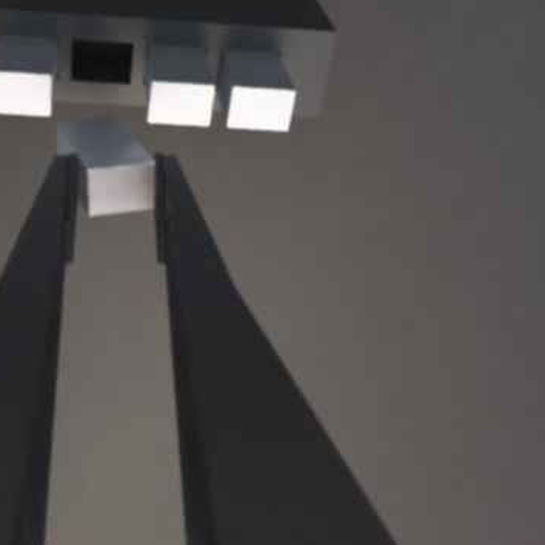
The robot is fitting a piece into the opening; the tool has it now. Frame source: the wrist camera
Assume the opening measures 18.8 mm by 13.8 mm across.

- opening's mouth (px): x=101, y=62
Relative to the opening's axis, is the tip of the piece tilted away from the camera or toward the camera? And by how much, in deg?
11° away
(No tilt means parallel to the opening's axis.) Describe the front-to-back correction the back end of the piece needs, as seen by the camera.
Leaning away from the camera
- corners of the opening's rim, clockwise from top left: x=72, y=39, x=134, y=43, x=130, y=84, x=70, y=80
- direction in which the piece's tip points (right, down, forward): [-0.24, -0.34, 0.91]
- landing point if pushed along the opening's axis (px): x=87, y=113
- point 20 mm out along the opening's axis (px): x=100, y=89
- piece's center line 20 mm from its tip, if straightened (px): x=83, y=172
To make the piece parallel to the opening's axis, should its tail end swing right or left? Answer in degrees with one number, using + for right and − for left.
-13
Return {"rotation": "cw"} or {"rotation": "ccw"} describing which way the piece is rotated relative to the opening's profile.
{"rotation": "ccw"}
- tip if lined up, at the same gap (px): x=100, y=85
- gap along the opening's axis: 17.1 mm
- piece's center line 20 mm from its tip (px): x=101, y=160
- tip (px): x=86, y=138
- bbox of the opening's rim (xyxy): [70, 39, 134, 84]
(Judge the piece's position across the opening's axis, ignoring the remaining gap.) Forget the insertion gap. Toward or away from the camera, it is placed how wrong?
Too far away from the camera
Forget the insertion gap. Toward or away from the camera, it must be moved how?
Toward the camera
